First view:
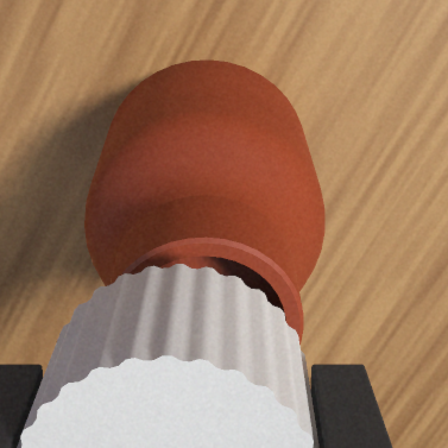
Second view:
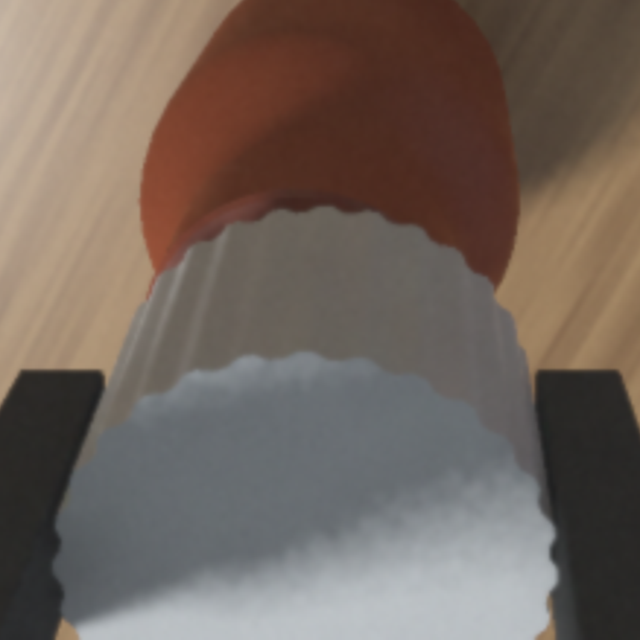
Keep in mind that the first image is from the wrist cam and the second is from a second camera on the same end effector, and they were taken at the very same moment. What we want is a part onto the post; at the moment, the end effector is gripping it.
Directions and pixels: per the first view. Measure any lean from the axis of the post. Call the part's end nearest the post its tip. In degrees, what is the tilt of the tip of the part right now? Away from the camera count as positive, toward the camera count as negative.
+4°
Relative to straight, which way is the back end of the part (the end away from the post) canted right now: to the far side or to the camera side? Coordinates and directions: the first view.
Camera side
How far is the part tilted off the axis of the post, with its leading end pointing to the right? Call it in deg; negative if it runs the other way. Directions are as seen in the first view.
2
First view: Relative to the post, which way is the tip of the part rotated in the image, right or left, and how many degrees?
Right, 2 degrees
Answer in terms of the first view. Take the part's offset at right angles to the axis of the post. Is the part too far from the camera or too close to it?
Too far from the camera, by 2 mm.
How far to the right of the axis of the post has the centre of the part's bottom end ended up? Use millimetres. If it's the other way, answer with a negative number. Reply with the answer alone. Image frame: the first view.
-4
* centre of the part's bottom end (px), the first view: [179, 380]
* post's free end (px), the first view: [203, 328]
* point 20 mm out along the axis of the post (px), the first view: [202, 395]
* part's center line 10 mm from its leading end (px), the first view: [175, 414]
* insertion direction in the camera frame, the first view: [-0.03, -0.33, 0.95]
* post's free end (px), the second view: [299, 341]
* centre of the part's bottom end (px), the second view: [324, 392]
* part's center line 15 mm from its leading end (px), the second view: [315, 477]
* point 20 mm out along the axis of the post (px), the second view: [280, 430]
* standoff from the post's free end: 14 mm
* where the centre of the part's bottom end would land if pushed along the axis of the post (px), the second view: [334, 332]
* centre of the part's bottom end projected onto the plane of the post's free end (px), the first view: [182, 334]
